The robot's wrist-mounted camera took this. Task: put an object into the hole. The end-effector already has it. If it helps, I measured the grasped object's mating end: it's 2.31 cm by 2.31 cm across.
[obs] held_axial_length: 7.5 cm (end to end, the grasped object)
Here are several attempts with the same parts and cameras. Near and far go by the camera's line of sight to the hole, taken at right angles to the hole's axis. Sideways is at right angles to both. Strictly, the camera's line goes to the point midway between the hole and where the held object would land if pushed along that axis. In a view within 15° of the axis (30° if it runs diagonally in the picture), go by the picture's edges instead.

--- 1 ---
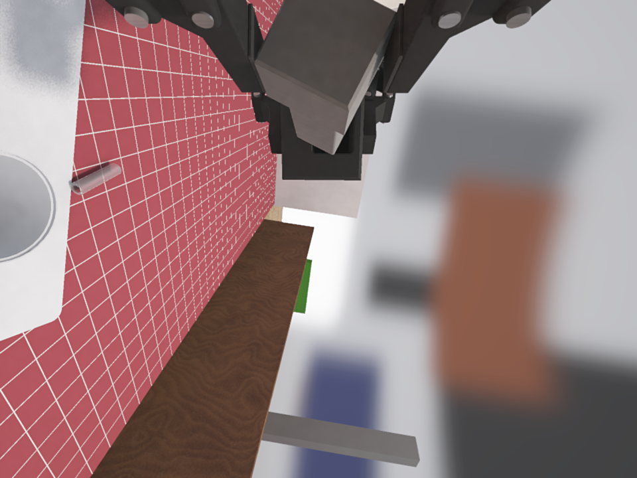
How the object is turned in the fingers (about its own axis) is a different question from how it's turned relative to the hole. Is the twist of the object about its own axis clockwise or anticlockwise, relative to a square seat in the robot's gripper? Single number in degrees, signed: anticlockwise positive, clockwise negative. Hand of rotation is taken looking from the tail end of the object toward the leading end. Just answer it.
-27
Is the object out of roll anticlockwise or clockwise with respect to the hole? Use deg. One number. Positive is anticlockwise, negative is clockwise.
-27
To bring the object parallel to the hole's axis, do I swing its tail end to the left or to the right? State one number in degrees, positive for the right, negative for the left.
0
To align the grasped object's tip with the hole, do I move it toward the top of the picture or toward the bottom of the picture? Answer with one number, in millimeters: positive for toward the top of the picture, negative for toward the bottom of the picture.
0
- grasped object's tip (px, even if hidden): (324, 127)

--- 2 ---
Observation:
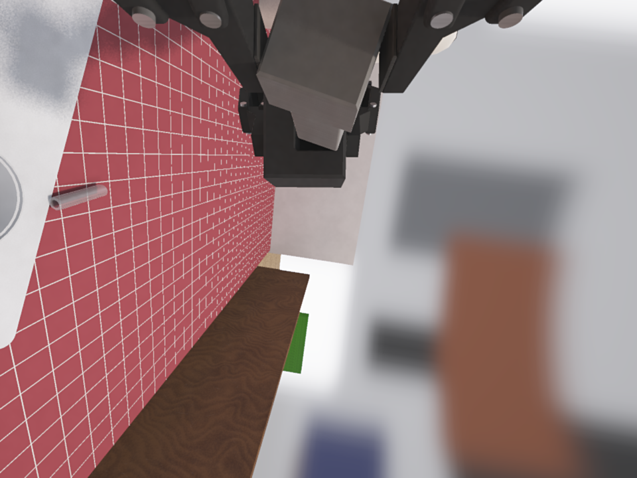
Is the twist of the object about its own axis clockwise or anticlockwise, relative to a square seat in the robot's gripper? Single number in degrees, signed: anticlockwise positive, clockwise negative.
-19
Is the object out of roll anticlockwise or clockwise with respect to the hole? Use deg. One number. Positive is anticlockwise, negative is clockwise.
-19
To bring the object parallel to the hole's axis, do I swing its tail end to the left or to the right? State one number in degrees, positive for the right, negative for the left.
0
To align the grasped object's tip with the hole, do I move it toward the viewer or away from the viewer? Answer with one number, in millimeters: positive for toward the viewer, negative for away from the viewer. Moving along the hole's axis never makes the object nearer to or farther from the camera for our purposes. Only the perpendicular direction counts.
-2
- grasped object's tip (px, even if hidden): (323, 125)

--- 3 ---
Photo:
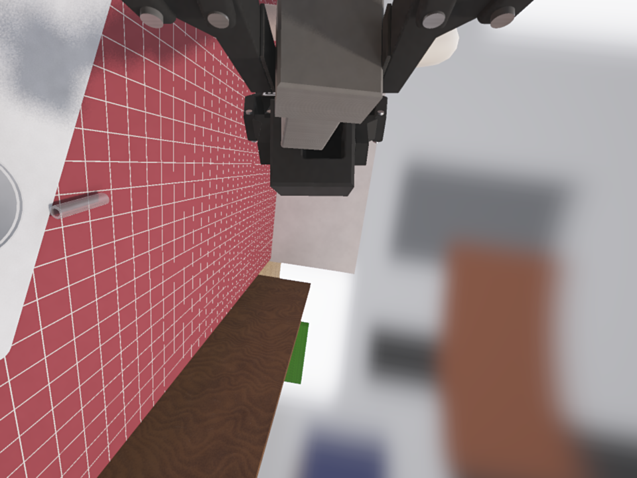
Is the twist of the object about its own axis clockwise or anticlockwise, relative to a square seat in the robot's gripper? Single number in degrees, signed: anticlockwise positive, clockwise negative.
0
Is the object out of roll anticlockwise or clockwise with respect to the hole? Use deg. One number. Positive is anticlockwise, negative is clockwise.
0
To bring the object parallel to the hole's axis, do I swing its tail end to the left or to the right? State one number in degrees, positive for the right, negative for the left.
-11
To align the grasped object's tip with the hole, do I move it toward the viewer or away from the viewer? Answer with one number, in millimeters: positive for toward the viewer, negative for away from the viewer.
3
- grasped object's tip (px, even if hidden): (302, 128)

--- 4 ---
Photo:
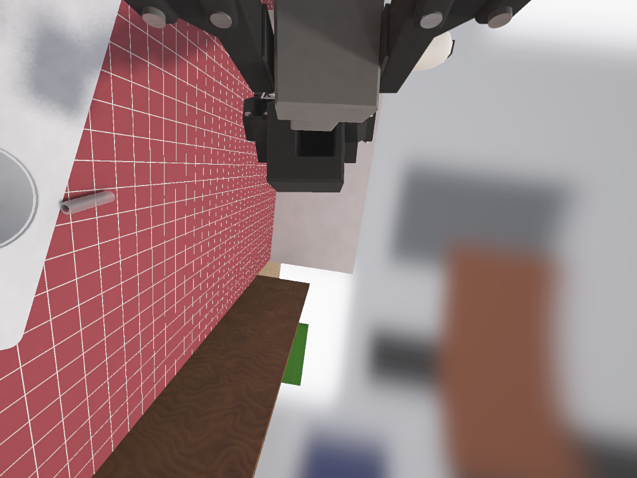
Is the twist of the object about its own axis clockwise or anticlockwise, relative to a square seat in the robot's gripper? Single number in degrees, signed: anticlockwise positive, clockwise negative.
-1
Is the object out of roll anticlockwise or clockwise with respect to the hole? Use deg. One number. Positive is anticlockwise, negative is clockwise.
0
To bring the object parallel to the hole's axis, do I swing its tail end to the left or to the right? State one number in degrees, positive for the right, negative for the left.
-5
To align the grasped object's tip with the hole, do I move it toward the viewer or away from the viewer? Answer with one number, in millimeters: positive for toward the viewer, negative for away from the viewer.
7
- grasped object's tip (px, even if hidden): (311, 108)

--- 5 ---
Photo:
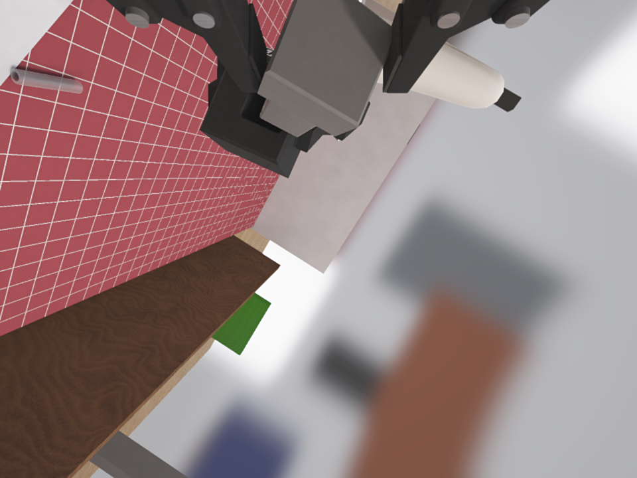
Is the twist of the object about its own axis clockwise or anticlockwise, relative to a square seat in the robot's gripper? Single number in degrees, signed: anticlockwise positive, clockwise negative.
-24
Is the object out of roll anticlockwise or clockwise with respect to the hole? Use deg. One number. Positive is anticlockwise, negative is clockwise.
1
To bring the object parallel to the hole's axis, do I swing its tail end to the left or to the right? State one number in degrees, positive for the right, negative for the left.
-14
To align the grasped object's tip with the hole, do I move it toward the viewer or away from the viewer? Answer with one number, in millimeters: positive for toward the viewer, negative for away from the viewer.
-8
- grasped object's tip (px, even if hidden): (286, 108)
